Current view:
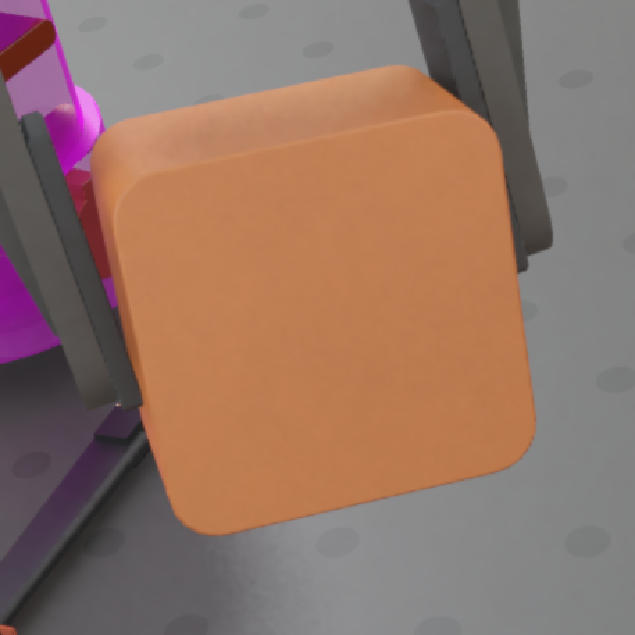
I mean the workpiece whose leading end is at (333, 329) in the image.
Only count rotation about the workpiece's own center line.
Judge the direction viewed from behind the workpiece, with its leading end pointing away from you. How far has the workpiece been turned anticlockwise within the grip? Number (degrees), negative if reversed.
7
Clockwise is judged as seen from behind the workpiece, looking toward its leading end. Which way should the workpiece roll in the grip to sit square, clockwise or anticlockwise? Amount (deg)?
Clockwise, 7°
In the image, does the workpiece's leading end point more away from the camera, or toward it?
Toward
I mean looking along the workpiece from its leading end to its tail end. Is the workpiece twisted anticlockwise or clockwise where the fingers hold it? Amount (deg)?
Clockwise, 7°
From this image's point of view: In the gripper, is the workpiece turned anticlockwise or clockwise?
Clockwise
